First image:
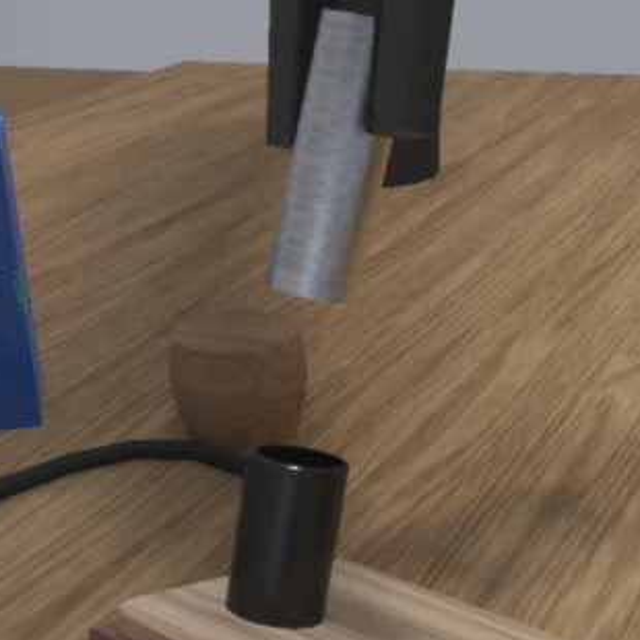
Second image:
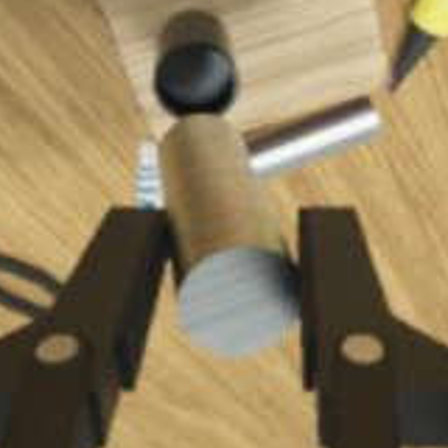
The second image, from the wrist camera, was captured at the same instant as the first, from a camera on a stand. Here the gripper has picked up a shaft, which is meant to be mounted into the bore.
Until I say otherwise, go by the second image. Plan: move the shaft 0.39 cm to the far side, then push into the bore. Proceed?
Not yet. That move goes the wrong way. Swing the shaft's rear end 5° left, pivoting on its leading end. Shift the shaft 0.39 cm to the near side. Then slide it straight in.
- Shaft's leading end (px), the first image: (310,291)
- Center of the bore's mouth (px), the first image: (299,456)
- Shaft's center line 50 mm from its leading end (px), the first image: (367,32)
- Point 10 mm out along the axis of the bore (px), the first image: (306,409)
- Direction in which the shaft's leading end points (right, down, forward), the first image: [-0.20, 0.93, 0.30]
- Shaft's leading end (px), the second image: (201,155)
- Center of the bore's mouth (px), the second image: (196,84)
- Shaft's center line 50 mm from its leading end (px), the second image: (240,294)
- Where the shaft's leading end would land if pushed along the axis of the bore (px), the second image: (197,99)
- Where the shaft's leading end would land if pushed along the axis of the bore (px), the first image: (284,456)
